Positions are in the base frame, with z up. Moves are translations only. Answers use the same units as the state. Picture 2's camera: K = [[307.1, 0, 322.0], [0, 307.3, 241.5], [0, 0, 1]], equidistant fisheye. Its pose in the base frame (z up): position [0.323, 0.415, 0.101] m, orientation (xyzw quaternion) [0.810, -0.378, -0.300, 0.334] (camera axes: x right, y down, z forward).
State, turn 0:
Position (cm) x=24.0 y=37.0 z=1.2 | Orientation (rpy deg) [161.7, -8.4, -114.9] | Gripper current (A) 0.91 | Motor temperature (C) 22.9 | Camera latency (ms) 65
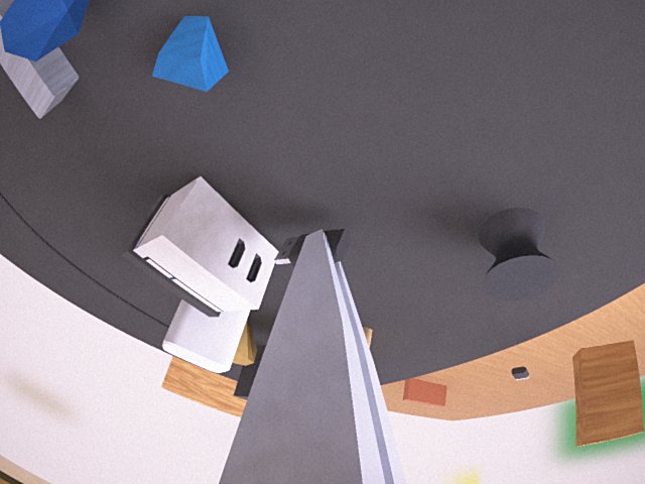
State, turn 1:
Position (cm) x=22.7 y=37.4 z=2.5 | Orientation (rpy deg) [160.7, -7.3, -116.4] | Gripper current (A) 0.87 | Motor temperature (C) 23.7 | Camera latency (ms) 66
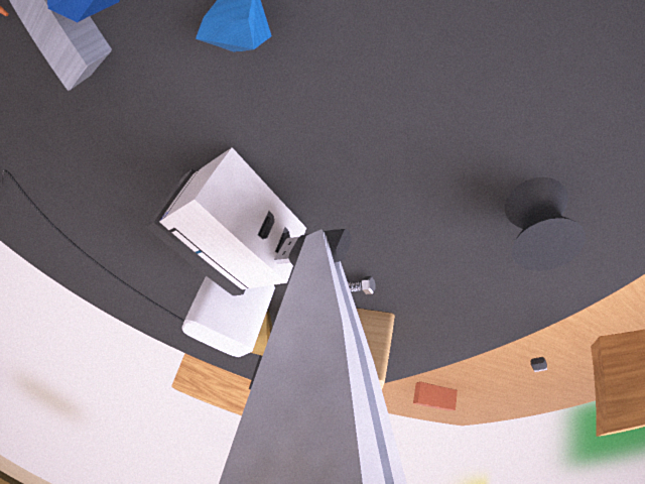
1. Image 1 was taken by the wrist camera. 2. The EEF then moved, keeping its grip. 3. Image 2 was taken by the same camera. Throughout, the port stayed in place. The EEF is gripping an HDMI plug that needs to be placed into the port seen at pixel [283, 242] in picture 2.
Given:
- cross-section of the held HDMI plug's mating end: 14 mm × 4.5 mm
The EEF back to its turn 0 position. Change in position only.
x=1.3 y=-0.4 z=-1.3

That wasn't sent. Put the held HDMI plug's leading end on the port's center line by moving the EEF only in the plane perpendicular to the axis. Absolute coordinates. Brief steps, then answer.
Now at x=22.7 y=37.4 z=2.5
Move by x=0.0 y=0.0 z=-0.6
x: 22.7 + 0.0 = 22.7
y: 37.4 + 0.0 = 37.4
z: 2.5 - 0.6 = 1.9
Final answer: x=22.7 y=37.4 z=1.9
